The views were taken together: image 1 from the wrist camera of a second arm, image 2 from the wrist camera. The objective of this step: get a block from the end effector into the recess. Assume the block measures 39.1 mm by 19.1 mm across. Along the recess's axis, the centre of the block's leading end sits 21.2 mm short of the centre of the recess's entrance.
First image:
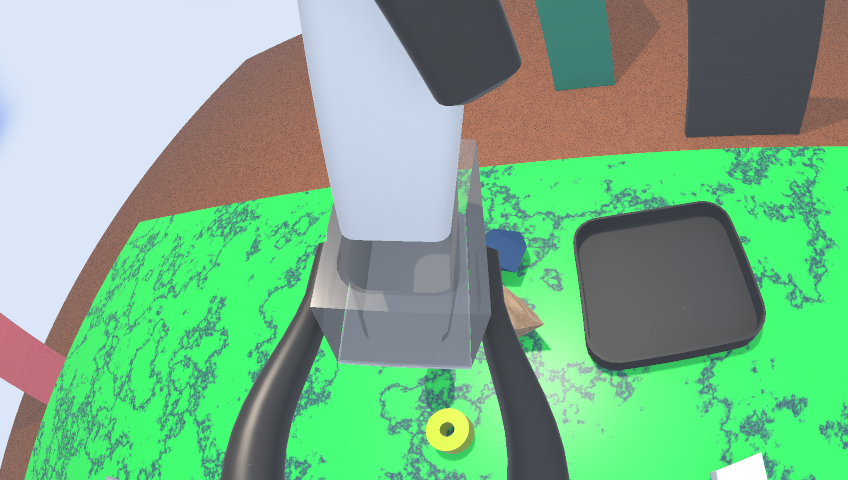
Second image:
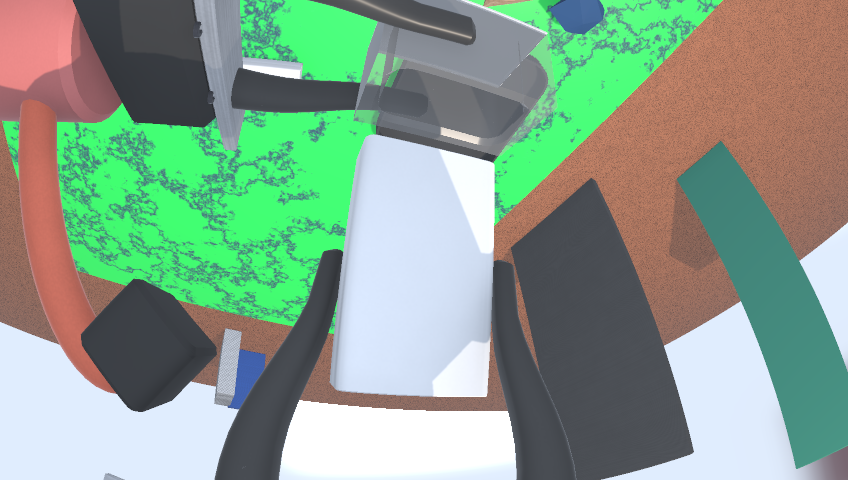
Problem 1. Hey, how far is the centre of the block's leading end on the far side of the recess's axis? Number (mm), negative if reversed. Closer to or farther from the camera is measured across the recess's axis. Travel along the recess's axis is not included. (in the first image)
-7.5

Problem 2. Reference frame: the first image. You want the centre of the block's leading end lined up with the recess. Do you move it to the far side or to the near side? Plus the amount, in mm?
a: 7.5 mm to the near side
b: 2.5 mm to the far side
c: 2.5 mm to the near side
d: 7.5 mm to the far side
d

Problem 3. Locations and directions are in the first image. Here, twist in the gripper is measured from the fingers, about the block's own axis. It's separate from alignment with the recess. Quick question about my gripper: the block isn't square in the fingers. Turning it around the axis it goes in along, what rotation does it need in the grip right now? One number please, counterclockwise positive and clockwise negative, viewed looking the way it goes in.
20°

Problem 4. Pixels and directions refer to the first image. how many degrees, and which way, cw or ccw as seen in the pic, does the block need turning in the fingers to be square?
20° ccw

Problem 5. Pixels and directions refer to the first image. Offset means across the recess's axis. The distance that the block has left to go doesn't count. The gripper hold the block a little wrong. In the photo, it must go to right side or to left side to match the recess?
Right side

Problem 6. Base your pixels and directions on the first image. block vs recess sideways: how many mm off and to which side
1.1 mm, left

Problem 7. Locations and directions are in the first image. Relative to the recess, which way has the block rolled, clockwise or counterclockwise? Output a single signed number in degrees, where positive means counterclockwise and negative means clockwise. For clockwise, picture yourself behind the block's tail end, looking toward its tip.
+1
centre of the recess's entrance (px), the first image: [407, 207]
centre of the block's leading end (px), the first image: [400, 164]
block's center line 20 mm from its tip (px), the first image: [398, 75]
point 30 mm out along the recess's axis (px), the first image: [405, 106]
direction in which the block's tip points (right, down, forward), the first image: [-0.02, 0.62, 0.78]
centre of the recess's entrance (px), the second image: [450, 111]
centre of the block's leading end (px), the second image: [424, 161]
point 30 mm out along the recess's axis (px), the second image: [446, 194]
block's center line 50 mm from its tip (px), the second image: [411, 333]
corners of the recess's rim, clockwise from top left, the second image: [394, 68], [532, 111], [493, 146], [373, 115]
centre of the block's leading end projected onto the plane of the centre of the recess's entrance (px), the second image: [429, 104]
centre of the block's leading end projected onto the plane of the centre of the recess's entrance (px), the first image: [403, 231]
